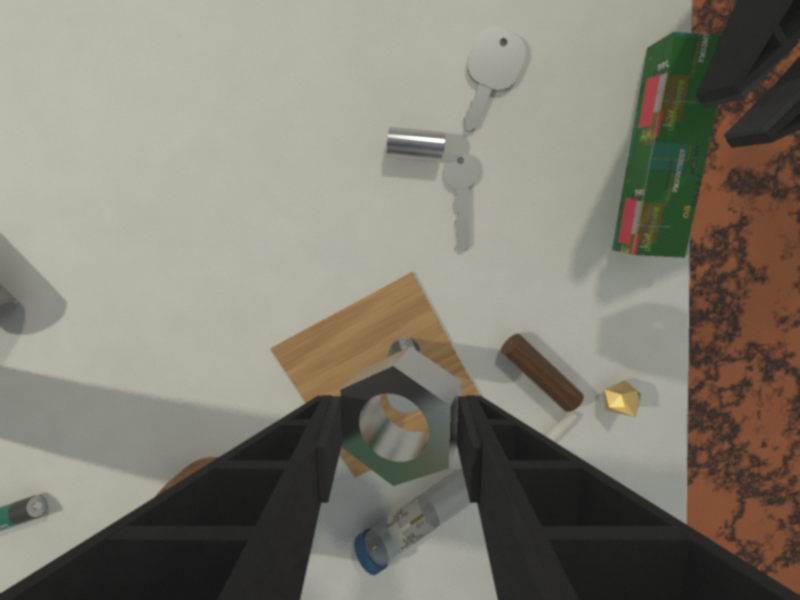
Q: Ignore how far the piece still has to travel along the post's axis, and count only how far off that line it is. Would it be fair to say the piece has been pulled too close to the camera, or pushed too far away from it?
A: pulled
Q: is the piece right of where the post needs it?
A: yes
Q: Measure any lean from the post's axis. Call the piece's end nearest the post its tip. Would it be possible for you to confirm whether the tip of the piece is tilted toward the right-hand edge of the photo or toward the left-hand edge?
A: It is tilted toward the right-hand edge.
